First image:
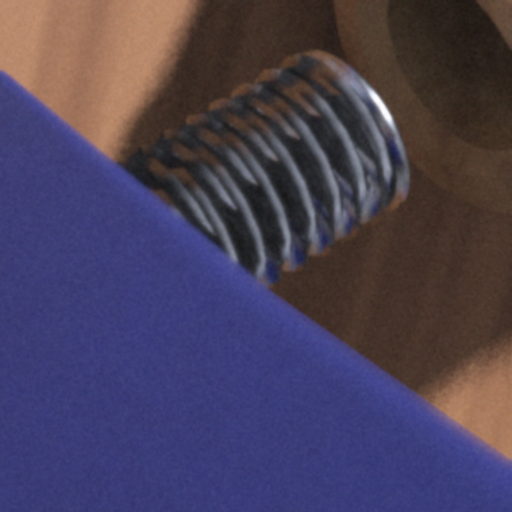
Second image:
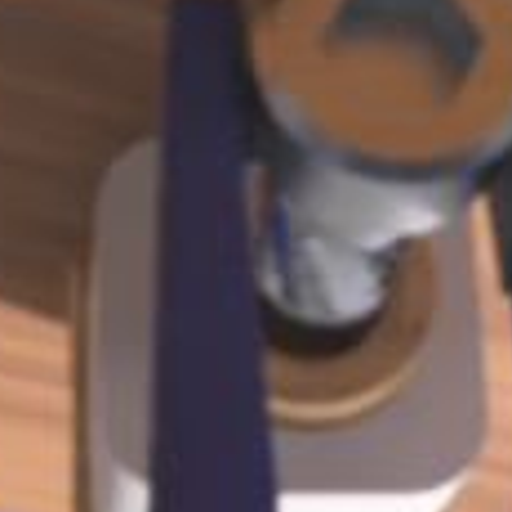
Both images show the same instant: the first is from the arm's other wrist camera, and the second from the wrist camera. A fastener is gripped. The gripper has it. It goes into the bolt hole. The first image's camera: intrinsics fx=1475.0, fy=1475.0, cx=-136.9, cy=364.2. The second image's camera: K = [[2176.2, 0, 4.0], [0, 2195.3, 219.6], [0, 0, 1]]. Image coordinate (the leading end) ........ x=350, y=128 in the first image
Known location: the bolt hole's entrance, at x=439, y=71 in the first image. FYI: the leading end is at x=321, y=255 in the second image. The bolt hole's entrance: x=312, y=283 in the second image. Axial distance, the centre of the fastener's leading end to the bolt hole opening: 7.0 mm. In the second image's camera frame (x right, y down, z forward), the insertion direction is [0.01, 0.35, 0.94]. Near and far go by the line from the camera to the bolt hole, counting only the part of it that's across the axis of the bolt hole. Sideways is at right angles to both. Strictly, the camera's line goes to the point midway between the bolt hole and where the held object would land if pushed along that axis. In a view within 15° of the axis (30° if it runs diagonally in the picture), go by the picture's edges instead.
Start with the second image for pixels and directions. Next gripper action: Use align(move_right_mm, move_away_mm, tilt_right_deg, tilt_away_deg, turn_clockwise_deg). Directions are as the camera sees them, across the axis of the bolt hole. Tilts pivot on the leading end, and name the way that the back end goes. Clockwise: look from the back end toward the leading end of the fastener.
align(0.1, 0.1, 0, 0, 0)
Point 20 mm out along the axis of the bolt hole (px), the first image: x=179, y=231
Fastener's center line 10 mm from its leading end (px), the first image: x=219, y=208
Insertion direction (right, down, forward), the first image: [0.85, -0.52, 0.10]
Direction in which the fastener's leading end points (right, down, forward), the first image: [0.85, -0.52, 0.10]
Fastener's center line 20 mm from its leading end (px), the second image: x=355, y=163
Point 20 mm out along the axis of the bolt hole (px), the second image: x=344, y=198
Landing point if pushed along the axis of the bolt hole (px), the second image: x=311, y=283
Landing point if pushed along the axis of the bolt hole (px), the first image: x=440, y=73
